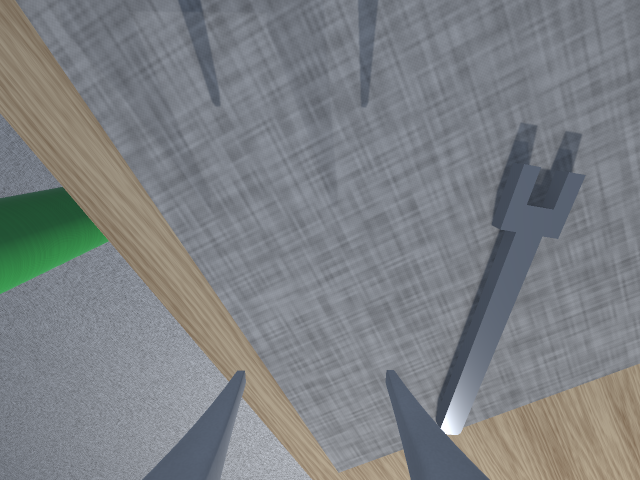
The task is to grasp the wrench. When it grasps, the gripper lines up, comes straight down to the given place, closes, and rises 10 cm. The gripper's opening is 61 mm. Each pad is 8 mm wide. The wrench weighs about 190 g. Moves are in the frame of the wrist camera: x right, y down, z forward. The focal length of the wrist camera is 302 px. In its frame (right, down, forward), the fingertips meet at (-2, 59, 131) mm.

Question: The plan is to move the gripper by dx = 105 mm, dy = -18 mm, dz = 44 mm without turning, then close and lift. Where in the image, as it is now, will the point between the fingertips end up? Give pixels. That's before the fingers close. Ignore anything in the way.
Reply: (498, 310)

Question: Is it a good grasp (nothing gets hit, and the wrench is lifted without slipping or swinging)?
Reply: Yes
